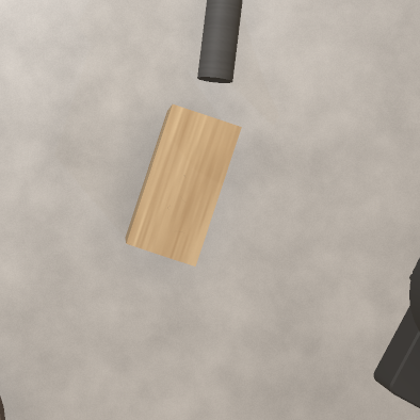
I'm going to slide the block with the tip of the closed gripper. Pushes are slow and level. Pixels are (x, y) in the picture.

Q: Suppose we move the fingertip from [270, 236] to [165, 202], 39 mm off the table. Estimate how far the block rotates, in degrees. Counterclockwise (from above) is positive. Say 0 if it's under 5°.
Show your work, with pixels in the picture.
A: In the picture, it goes mostly left.
The center of mass is at [180, 185].
The push's line passes below the center of mass.
Pushing left, below the center of mass, turns it clockwise.
Answer: -31
